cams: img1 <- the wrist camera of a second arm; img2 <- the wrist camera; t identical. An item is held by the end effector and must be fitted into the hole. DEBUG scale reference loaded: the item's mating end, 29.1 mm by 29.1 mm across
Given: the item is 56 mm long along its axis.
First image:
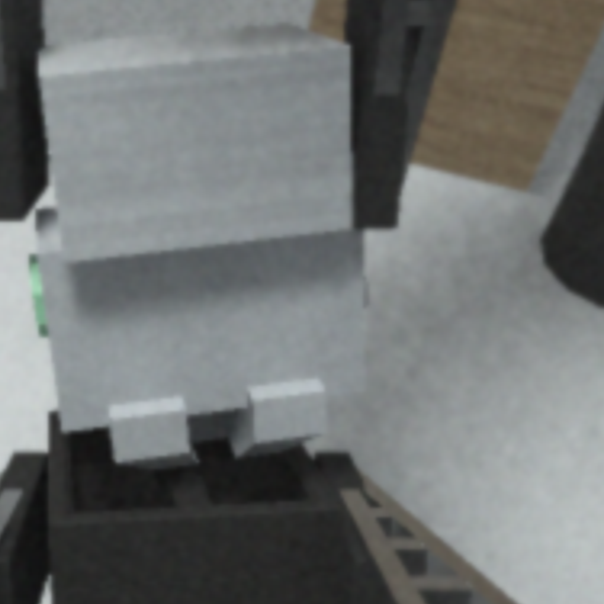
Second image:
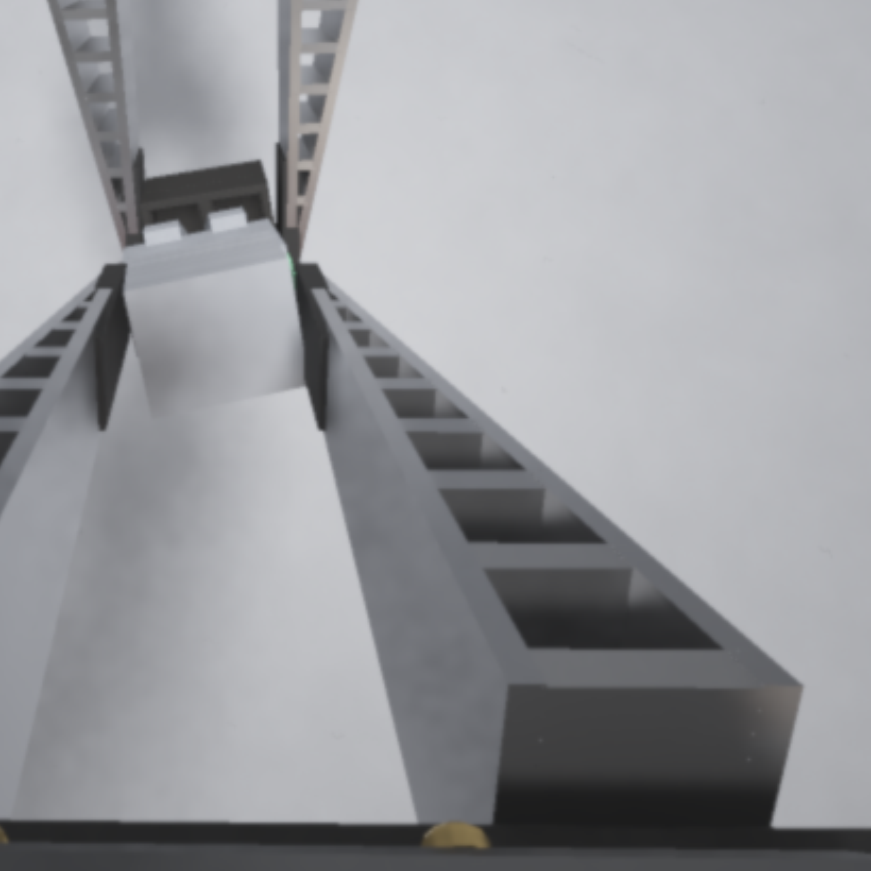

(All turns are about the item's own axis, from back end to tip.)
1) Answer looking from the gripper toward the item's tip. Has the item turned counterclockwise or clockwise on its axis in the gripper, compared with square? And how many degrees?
Counterclockwise, 10°
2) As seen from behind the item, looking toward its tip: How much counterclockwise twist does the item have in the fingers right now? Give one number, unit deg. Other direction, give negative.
+10
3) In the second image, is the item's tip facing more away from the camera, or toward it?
Away
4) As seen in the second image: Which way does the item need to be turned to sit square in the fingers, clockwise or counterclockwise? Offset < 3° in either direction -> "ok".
Clockwise
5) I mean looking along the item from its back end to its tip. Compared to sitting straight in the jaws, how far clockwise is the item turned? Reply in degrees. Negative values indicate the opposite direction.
-10
